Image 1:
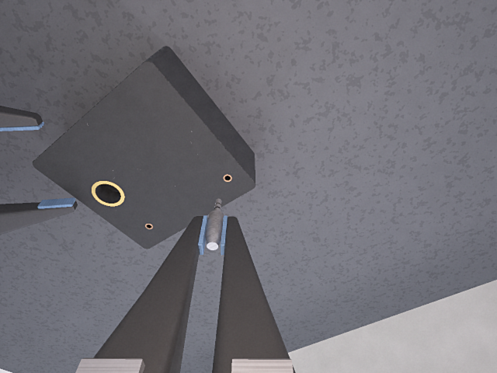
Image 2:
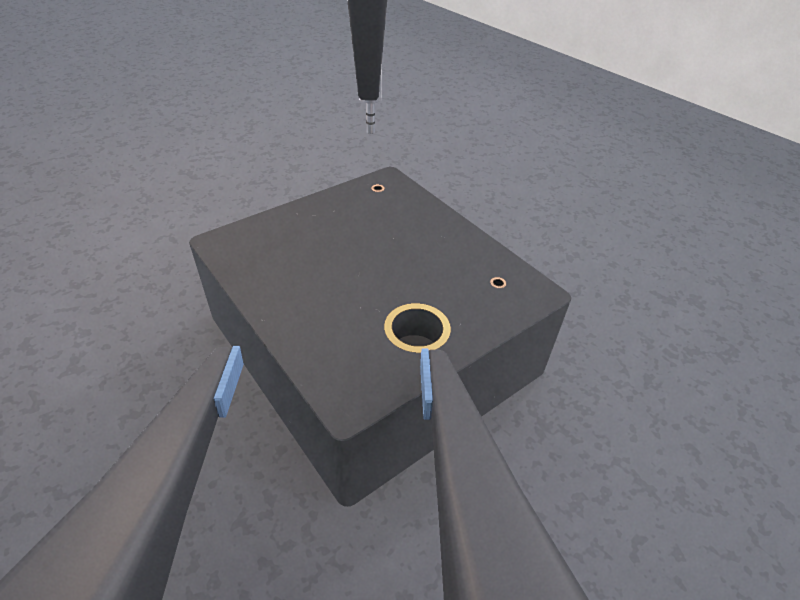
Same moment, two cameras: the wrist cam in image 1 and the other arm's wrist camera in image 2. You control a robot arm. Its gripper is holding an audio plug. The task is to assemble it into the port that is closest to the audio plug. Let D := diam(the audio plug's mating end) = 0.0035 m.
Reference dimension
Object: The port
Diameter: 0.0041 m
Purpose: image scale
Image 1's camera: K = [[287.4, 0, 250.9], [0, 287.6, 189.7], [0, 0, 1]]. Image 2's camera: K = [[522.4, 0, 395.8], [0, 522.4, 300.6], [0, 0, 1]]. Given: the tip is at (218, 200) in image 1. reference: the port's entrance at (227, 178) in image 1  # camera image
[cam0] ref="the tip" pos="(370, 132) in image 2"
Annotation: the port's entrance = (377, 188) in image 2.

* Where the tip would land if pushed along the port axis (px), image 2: (370, 192)
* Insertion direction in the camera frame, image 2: [-0.03, 0.71, 0.70]

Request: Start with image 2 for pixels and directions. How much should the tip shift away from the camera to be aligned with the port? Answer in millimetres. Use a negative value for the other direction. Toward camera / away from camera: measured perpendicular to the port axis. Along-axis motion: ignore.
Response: +3.4
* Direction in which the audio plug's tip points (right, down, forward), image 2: [-0.03, 0.71, 0.70]
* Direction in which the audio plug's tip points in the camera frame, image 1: [-0.01, -0.59, 0.81]
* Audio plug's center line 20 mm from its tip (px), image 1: (215, 223)
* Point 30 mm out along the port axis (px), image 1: (224, 206)
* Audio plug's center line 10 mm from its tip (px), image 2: (370, 108)
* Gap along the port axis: 28.2 mm

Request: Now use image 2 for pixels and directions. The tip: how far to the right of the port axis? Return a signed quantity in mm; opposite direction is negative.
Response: -3.2

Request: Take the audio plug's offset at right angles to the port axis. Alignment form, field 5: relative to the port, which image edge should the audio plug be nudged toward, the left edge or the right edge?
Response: Right edge
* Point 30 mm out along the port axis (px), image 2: (378, 124)
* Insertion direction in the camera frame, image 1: [-0.01, -0.59, 0.81]
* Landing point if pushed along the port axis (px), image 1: (222, 174)
